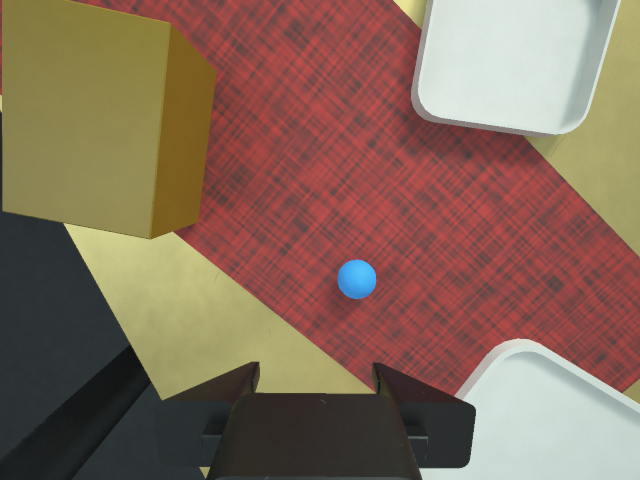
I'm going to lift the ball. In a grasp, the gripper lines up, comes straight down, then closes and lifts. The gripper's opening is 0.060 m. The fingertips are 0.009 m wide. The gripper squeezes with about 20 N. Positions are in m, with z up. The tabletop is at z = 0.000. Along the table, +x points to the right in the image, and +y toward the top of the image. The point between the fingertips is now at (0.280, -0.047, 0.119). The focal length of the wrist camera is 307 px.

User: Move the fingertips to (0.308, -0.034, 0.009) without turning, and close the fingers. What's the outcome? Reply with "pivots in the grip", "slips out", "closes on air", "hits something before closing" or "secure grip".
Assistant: secure grip

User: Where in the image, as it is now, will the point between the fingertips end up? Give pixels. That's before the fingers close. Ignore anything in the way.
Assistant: (349, 279)

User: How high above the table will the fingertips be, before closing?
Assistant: 0.009 m
